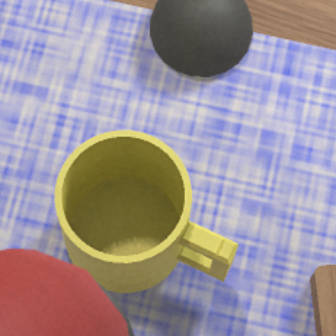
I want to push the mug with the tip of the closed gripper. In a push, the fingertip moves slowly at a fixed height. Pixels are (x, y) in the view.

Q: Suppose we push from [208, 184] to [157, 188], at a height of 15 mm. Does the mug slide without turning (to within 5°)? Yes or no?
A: No
